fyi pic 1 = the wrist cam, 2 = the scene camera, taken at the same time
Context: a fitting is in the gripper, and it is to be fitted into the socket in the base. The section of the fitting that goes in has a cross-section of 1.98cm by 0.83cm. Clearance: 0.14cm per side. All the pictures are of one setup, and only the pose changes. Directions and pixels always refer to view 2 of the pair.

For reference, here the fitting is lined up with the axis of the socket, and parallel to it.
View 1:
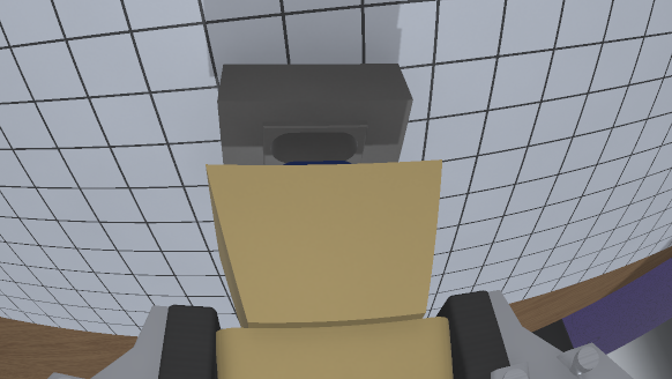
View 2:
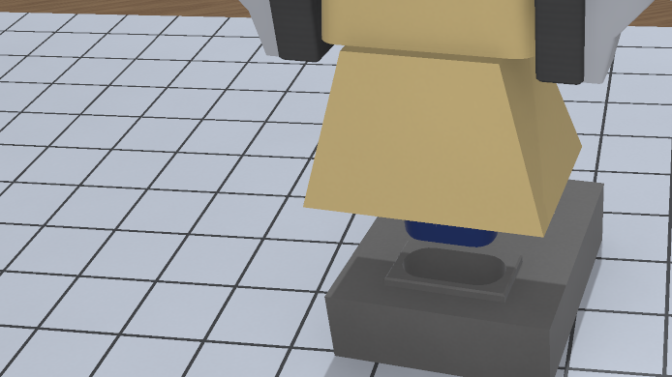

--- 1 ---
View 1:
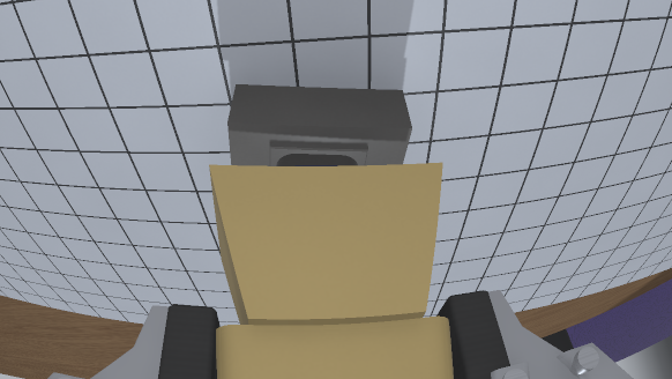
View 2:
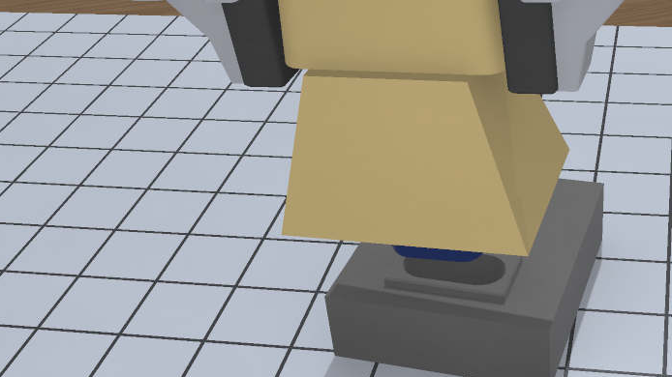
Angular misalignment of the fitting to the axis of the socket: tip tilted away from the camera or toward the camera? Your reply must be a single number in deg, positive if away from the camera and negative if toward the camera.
3

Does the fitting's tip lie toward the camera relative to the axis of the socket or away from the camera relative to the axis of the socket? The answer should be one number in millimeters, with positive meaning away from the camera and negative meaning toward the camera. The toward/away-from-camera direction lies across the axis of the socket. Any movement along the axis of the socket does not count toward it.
-7.5

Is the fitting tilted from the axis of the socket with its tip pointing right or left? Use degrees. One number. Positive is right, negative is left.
4

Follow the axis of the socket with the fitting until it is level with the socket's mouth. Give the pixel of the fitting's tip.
(442, 288)

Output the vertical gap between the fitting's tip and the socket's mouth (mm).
10.2 mm

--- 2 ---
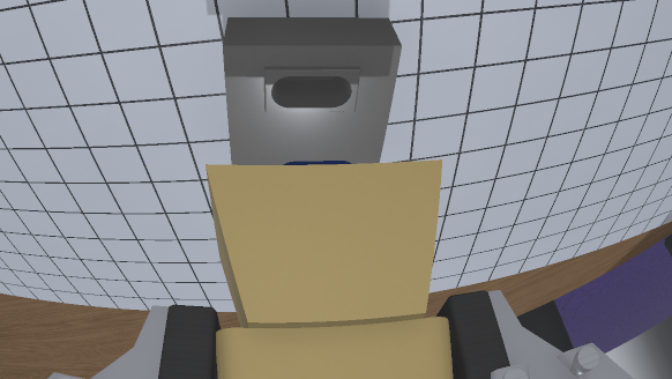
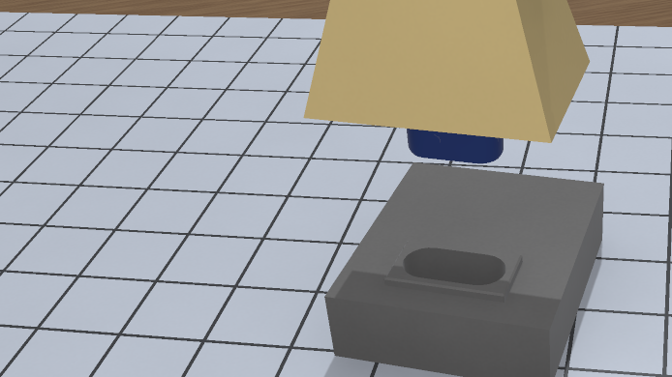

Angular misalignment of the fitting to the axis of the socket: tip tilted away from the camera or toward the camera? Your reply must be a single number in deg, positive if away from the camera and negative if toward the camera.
0

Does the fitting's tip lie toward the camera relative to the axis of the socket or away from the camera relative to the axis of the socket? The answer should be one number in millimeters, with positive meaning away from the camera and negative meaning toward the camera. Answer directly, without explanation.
5.4

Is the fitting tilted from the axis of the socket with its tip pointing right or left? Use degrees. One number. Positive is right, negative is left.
0

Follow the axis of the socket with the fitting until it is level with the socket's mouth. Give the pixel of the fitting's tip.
(462, 250)

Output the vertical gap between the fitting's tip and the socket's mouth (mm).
24.7 mm

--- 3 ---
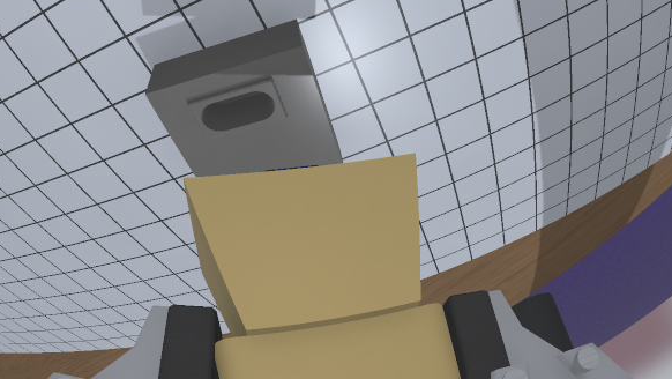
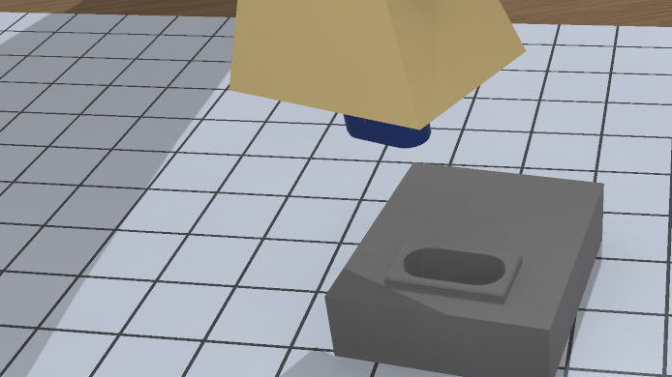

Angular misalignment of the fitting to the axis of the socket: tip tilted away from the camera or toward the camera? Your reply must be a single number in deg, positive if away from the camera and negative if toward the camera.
-2

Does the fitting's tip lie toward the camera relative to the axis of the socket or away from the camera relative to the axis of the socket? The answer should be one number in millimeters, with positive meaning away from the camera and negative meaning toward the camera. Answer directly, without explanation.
7.8

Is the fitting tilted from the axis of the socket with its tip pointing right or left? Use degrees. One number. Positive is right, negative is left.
5

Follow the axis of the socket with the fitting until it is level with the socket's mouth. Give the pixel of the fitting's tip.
(401, 249)

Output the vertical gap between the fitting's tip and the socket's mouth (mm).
28.5 mm

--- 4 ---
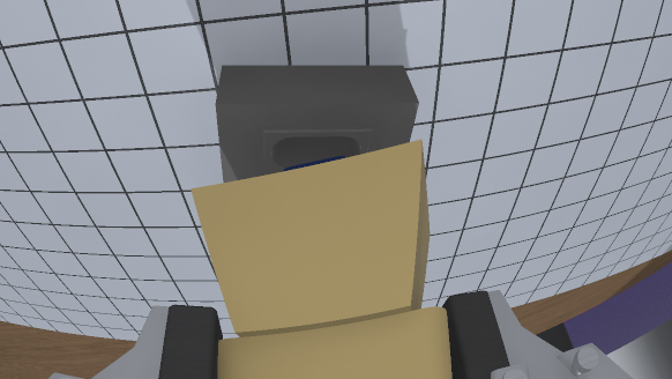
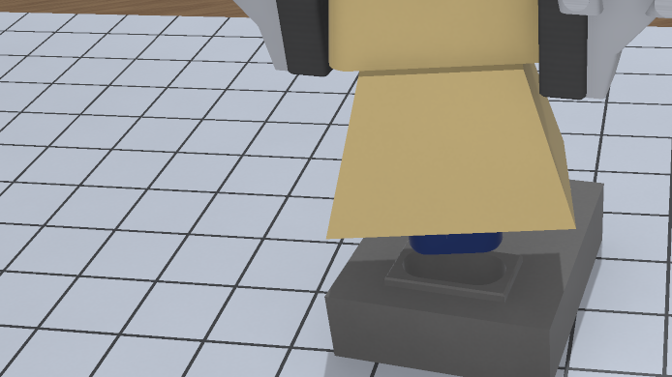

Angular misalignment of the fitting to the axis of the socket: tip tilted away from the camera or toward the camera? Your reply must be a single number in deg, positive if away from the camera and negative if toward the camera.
0

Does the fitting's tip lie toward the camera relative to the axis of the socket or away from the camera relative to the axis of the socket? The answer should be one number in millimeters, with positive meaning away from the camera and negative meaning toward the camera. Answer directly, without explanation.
1.9

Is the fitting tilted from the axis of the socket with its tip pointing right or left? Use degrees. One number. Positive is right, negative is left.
0

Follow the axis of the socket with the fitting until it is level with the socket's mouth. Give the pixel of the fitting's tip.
(457, 260)

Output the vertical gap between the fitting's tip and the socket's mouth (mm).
4.5 mm

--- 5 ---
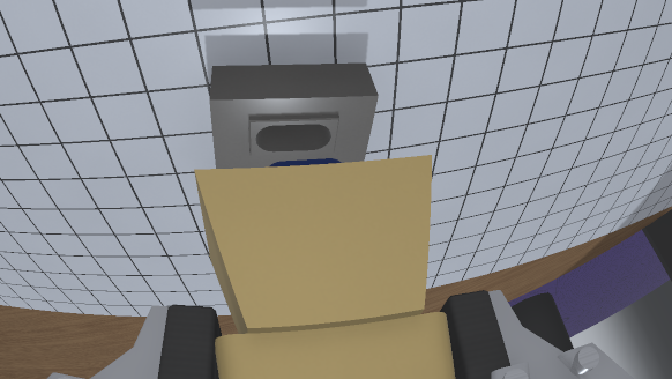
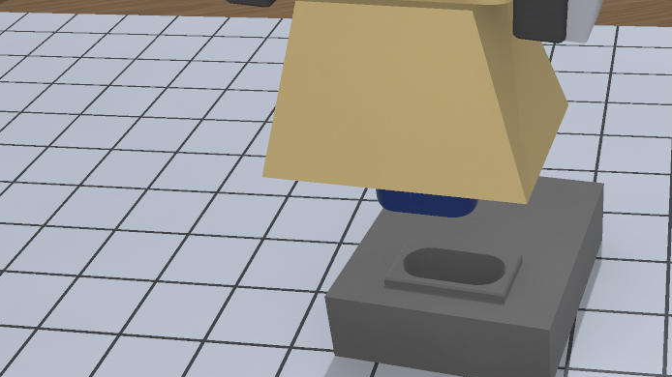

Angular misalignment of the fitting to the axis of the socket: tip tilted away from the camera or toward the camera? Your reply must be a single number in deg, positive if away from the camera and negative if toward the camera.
1

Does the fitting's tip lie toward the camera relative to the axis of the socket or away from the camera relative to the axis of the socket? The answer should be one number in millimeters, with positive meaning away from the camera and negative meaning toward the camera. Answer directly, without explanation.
-11.3

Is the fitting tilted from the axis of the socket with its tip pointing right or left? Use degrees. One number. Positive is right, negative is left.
1

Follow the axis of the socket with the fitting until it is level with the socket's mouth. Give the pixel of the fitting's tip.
(436, 300)

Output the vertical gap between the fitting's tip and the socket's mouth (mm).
23.4 mm
